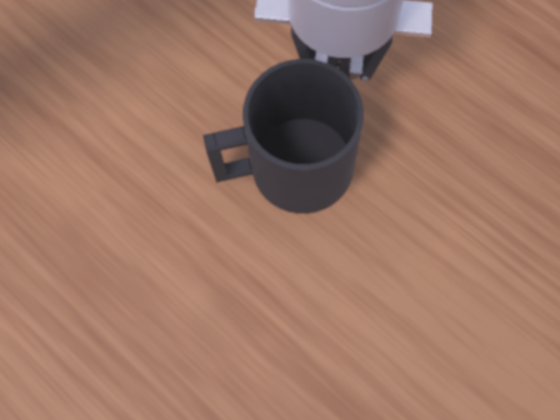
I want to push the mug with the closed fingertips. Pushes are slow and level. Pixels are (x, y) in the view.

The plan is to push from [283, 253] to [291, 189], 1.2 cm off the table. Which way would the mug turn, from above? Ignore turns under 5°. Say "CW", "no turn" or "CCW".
no turn
